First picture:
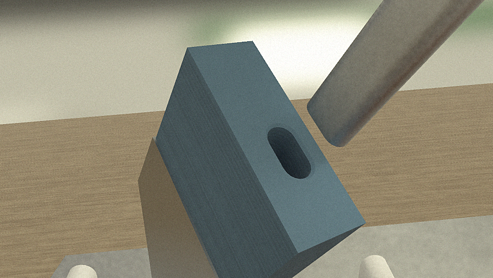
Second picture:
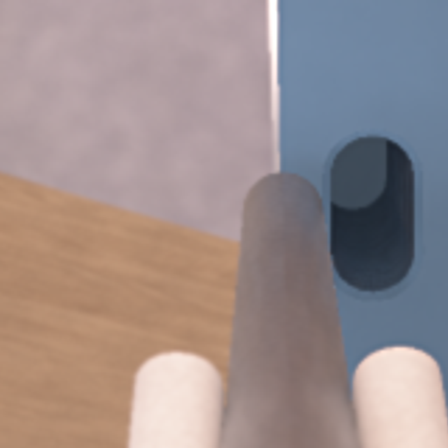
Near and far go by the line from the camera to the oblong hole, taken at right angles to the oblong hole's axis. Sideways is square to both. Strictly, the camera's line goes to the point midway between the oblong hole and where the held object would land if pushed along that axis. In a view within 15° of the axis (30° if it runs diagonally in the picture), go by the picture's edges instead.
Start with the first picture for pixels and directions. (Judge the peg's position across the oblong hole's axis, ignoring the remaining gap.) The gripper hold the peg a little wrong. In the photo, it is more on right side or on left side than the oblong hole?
Right side
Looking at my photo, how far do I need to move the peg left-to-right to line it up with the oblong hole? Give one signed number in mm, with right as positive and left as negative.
-3.5 mm
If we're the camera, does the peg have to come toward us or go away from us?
toward us
